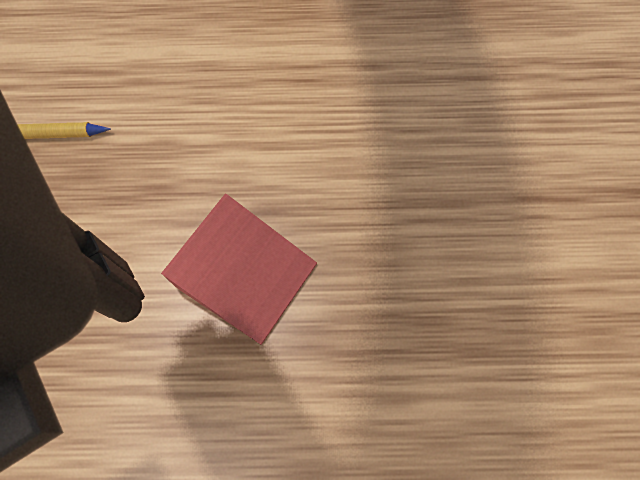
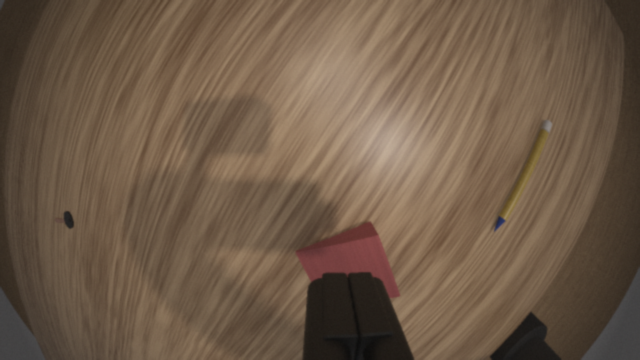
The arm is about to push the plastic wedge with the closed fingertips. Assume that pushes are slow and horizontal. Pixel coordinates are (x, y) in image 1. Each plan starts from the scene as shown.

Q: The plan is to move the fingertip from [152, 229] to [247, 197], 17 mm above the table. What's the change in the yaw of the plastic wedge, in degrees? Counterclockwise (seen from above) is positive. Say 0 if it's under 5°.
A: -25

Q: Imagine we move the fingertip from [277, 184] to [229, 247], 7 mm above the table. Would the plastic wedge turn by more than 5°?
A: Yes.

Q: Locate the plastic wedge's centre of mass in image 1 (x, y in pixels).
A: [232, 263]

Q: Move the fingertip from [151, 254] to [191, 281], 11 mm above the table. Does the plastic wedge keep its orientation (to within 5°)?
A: No

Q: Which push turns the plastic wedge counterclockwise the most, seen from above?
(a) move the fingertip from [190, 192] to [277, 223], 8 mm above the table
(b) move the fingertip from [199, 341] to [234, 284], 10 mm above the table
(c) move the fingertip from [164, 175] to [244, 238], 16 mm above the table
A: (b)

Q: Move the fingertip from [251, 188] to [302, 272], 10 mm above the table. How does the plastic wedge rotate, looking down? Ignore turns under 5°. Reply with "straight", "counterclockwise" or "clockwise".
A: clockwise

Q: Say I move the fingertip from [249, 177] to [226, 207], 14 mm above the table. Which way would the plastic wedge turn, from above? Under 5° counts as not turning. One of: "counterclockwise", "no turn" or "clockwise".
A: counterclockwise

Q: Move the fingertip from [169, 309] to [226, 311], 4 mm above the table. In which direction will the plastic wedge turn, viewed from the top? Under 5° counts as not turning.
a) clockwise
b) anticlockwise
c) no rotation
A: b

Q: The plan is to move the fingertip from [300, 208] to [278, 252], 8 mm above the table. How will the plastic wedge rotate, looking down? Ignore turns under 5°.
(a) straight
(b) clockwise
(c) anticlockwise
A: b

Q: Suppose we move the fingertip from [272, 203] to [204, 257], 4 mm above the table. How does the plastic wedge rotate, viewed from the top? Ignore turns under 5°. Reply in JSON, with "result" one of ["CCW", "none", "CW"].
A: {"result": "CCW"}
